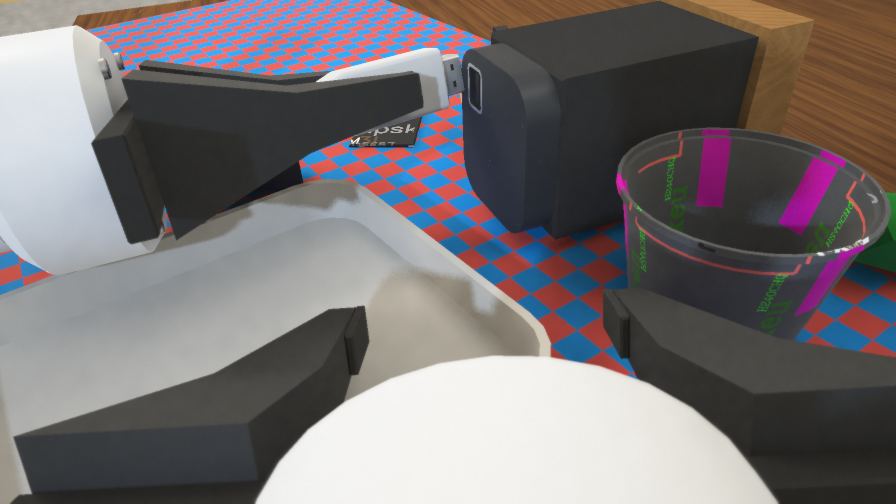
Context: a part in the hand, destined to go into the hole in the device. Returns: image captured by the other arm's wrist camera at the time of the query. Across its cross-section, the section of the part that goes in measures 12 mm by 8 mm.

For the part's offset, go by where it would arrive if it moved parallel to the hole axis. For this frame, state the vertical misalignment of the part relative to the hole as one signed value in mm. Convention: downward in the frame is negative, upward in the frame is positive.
+6.0 mm
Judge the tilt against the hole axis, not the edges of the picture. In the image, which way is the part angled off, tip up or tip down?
Tip up
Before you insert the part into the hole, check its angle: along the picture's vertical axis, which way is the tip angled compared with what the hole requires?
Up
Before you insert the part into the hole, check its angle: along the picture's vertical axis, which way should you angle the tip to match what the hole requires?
Down
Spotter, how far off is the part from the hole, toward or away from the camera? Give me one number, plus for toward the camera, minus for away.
-11.2 mm
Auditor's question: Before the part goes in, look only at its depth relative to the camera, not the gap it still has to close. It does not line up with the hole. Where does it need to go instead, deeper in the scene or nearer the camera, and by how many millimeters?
Nearer the camera, 11.2 mm
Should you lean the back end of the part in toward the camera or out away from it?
away
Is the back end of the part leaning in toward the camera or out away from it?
toward
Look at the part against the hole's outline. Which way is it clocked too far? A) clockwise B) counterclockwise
B
